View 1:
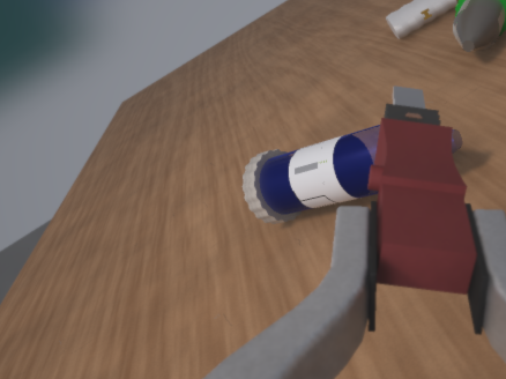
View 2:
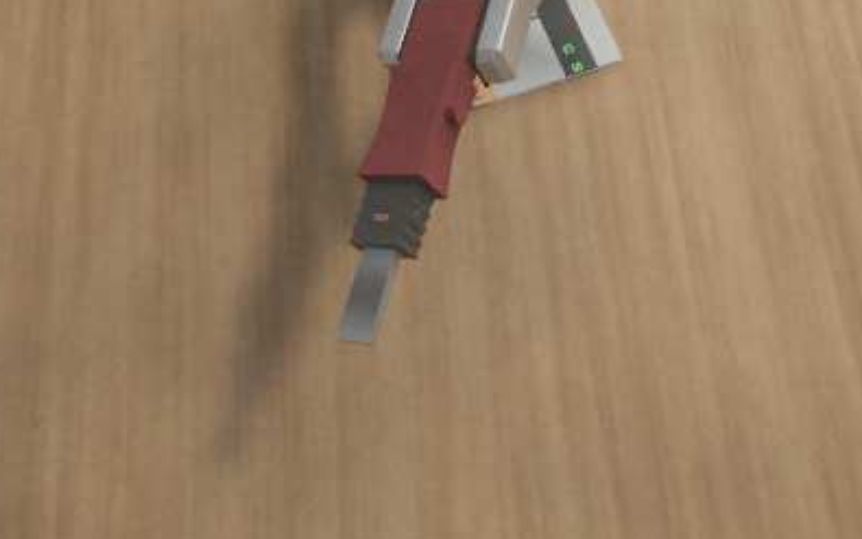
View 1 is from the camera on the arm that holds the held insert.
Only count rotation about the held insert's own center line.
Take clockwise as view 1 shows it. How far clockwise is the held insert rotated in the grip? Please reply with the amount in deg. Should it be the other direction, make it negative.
7
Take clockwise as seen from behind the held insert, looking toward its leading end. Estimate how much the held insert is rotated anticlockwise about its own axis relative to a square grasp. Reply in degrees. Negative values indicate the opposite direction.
-7
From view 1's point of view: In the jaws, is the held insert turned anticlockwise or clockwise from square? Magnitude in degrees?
7° clockwise
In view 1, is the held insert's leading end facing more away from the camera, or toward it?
Away
